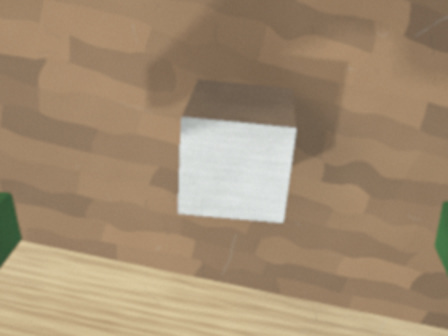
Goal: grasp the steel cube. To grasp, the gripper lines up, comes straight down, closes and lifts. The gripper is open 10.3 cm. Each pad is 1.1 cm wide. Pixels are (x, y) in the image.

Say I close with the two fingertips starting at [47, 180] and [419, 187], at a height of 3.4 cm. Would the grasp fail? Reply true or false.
true
